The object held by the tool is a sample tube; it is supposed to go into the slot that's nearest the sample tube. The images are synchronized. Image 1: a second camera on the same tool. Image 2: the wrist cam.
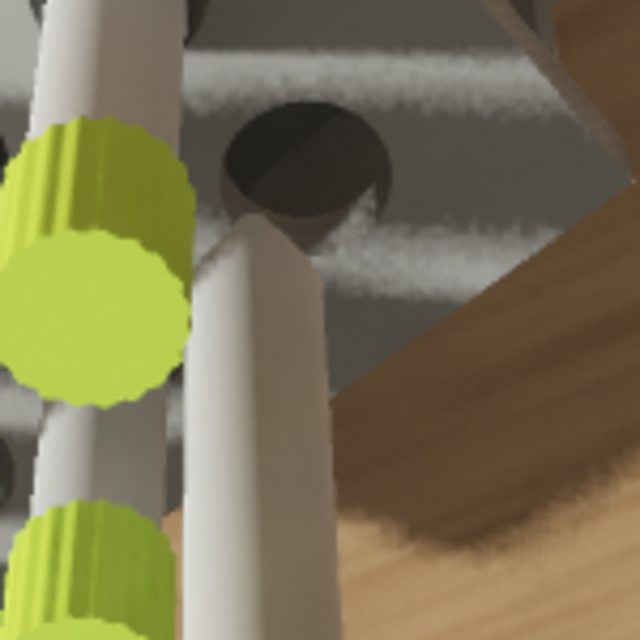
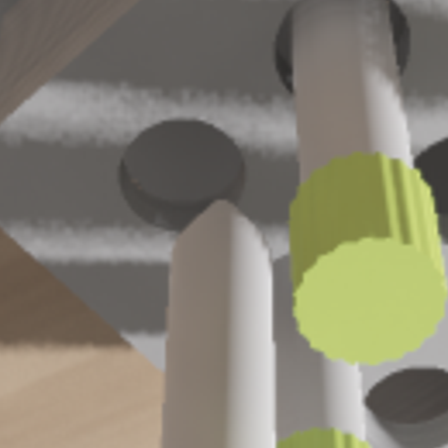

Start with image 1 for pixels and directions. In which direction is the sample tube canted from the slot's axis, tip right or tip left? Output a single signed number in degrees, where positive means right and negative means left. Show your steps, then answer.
Tip at (252, 226)
30 mm back along its center line: (258, 464)
If it were straight, that would be at (251, 458)
The difference has a component of 6.7 px right
At about 14.02 px/mm, that's 6.7 / 14.02 = 0.5 mm
Its tail end leans asin(0.5 / 30) = 1° that way, so its tip points left
Answer: -1
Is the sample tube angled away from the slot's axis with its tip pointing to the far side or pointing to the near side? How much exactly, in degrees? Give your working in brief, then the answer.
If it were straight, the sample tube would be seen about 32° from end-on
It's seen about 33° from end-on
Its tail end leans 33 - 32 = 1° to the far side, so its tip points to the near side
Answer: 1° to the near side
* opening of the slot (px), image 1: (305, 181)
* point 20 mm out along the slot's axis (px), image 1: (309, 322)
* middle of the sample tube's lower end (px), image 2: (221, 210)
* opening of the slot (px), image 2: (182, 176)
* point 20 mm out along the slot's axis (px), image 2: (180, 282)
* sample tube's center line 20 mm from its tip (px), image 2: (219, 319)
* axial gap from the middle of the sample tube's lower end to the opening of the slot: 6.8 mm
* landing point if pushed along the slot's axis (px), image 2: (221, 176)
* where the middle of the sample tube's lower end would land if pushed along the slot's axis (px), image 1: (253, 181)
